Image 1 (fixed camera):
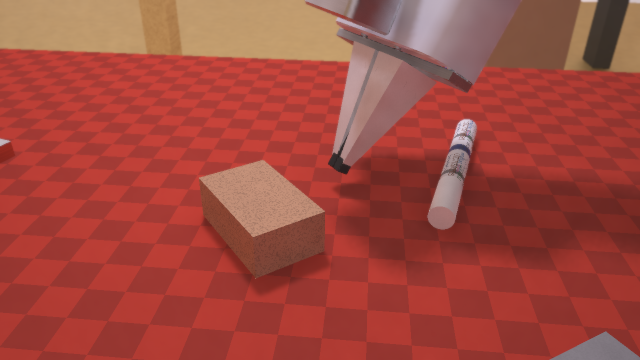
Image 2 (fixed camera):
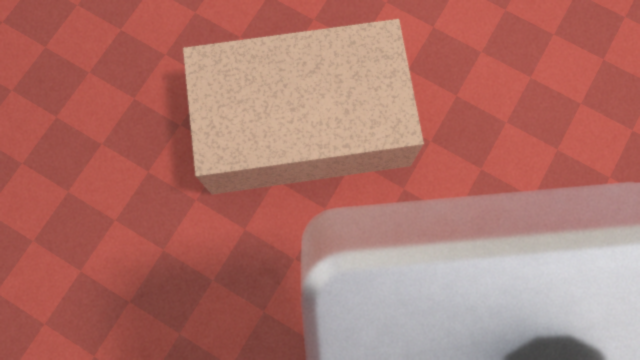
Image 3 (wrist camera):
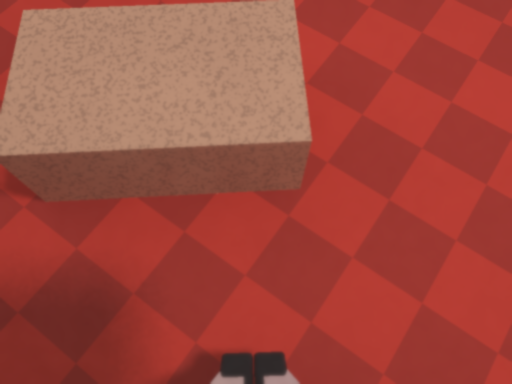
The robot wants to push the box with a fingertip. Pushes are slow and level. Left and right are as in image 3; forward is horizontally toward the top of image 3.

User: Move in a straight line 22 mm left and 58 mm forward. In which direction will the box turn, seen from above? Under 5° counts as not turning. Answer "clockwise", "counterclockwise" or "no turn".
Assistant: no turn
